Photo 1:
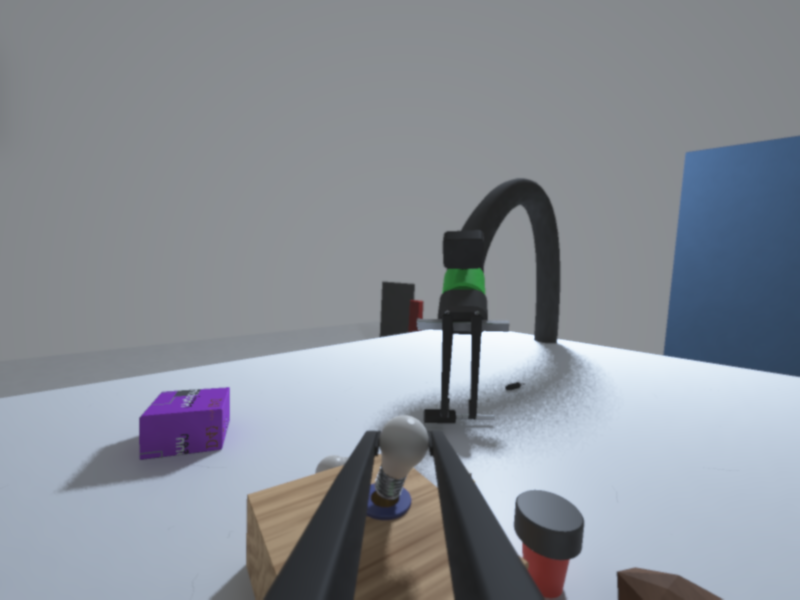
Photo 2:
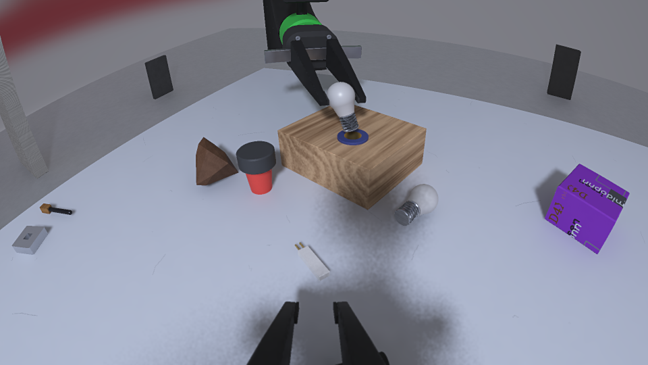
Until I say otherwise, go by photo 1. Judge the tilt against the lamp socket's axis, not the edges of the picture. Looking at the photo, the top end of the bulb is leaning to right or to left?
right

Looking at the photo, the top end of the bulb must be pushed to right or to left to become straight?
left

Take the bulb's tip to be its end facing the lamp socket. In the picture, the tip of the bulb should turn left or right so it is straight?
right

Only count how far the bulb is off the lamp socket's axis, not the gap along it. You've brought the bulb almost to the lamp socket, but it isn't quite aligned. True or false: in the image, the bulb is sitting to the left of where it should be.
False

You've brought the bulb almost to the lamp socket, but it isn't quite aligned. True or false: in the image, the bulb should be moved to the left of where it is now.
True

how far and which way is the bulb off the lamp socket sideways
1.1 mm right

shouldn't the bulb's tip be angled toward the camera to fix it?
yes

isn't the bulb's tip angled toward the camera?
no
